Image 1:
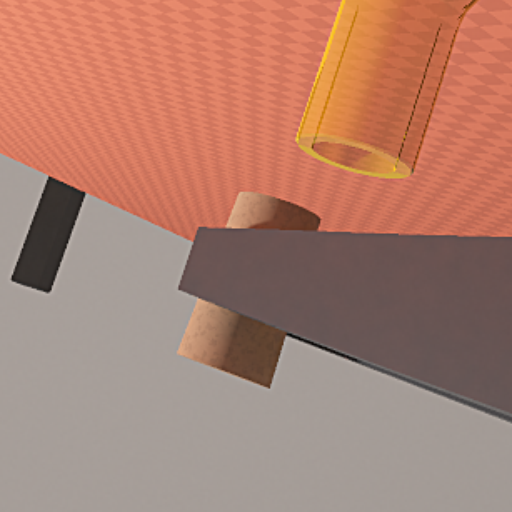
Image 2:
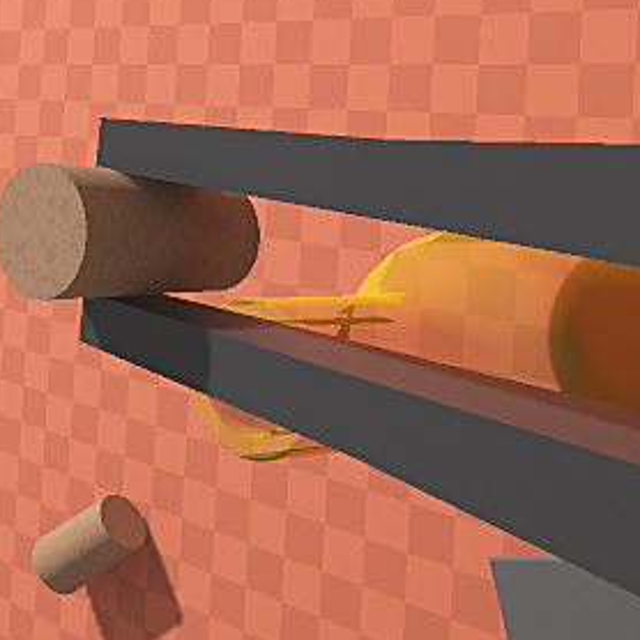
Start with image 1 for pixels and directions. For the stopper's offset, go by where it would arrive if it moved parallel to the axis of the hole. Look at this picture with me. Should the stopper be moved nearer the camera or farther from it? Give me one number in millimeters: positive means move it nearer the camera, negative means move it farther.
-19.3 mm
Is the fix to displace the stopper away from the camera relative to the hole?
Yes
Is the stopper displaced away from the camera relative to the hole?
No
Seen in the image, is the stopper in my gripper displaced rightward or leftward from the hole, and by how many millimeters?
Leftward, 9.1 mm
